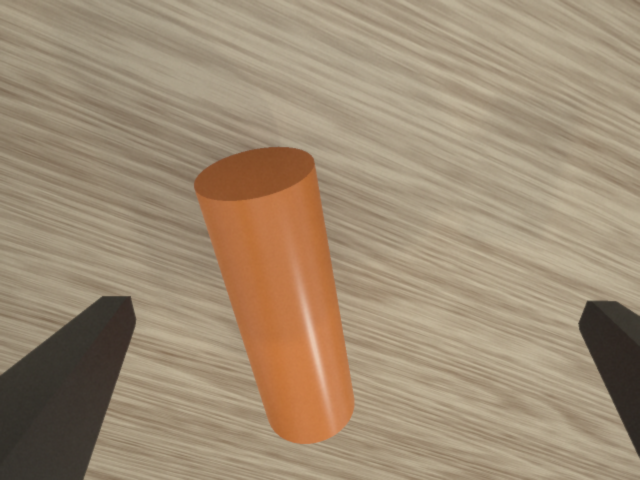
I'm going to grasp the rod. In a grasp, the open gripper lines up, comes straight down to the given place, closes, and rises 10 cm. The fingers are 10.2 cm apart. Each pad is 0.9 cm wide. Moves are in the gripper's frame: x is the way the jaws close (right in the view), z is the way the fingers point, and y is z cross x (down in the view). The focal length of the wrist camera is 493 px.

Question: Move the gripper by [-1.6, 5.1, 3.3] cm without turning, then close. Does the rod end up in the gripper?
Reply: No.
